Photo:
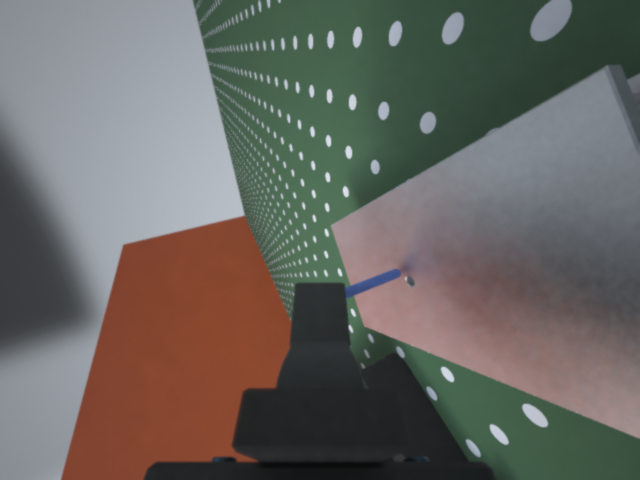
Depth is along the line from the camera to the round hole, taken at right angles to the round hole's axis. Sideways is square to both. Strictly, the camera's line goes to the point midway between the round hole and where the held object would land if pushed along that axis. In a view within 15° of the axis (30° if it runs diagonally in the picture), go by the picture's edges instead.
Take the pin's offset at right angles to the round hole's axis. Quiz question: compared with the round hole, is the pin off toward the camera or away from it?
Away from it

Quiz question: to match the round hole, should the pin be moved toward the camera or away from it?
Toward it

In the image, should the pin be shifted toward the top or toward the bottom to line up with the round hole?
Toward the bottom
